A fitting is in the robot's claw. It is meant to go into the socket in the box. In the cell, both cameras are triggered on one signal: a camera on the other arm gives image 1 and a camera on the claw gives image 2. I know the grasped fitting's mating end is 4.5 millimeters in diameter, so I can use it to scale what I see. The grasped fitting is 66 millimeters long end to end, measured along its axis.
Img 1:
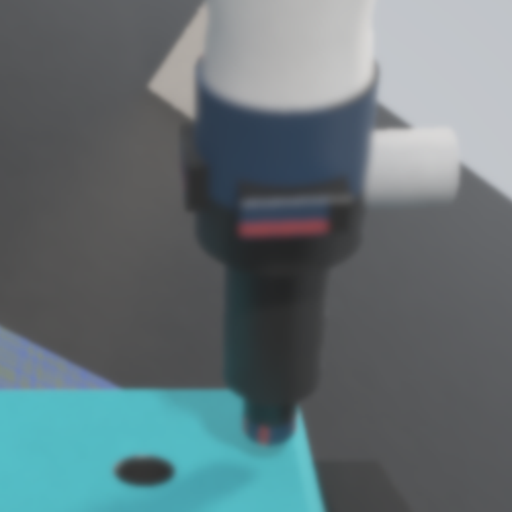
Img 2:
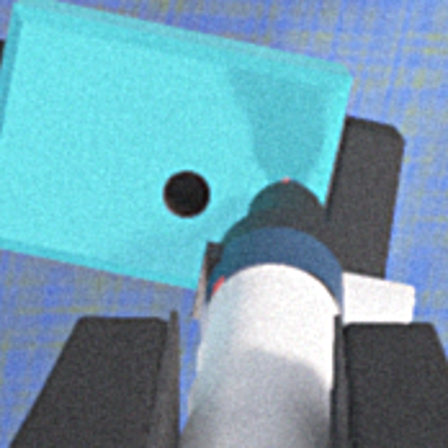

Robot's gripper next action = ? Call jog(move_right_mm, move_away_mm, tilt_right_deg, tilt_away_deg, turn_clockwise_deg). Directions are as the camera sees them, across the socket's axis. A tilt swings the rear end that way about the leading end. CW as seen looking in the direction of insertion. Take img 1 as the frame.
jog(-10.0, -3.0, 1, 11, 0)
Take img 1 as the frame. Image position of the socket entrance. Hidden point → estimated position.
(144, 470)
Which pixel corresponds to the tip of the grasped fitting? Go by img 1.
(269, 428)
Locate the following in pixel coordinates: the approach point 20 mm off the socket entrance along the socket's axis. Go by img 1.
(146, 240)
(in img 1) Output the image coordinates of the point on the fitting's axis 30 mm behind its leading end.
(285, 92)
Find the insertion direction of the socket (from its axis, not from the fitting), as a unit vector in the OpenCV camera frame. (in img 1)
[0.00, 0.87, 0.49]
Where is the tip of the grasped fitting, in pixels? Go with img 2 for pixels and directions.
(288, 198)
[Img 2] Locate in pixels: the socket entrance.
(186, 194)
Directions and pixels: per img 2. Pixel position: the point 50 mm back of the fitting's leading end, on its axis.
(258, 429)
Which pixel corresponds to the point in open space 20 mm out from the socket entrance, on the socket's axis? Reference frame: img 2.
(180, 231)
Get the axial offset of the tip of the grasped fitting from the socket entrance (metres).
0.0026 m
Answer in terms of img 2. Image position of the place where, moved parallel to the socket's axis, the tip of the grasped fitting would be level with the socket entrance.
(287, 193)
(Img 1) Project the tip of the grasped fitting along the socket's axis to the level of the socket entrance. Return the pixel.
(267, 455)
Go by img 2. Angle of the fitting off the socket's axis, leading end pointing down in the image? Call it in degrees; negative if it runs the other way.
-10
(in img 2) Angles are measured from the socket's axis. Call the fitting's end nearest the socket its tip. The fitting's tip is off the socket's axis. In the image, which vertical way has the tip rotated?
Up
